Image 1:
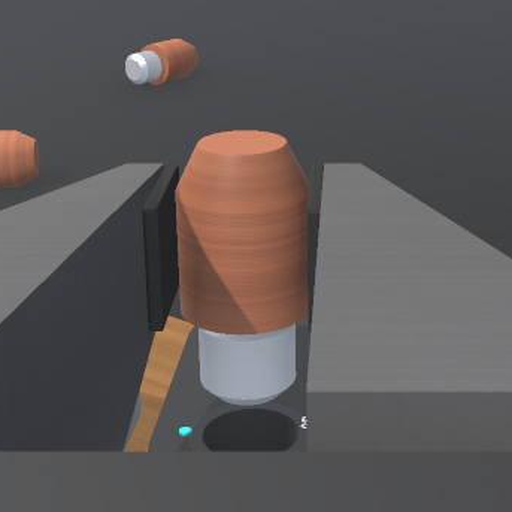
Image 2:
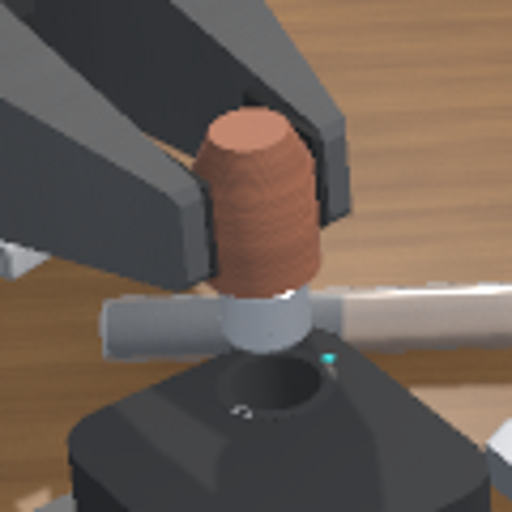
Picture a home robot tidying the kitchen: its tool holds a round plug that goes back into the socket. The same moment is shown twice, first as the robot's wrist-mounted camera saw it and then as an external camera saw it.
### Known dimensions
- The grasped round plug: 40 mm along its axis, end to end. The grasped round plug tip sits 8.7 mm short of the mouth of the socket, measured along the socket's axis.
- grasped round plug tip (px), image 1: [248, 388]
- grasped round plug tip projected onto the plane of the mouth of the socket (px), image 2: [271, 379]
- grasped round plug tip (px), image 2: [267, 336]
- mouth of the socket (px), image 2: [276, 383]
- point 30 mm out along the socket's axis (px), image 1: [246, 257]
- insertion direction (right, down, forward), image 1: [0.00, 0.96, 0.29]
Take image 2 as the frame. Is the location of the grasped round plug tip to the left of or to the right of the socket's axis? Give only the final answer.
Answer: left
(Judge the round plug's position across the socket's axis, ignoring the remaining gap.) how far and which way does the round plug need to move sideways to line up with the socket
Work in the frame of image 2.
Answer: 1 mm right
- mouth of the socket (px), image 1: [250, 433]
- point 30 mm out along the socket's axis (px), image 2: [262, 229]
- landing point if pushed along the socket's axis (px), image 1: [250, 437]
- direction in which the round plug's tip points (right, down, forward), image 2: [0.06, 0.90, 0.43]
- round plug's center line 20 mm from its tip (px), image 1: [245, 268]
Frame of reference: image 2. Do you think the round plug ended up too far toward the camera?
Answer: No
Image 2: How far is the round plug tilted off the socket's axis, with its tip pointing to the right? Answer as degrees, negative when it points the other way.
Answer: 0
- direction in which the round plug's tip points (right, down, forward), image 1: [0.00, 0.96, 0.29]
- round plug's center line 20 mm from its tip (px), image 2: [258, 233]
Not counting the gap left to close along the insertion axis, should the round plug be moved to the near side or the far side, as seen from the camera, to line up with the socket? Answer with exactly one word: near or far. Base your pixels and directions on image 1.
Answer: far
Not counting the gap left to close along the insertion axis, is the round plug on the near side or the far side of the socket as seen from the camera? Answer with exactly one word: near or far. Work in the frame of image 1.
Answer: near
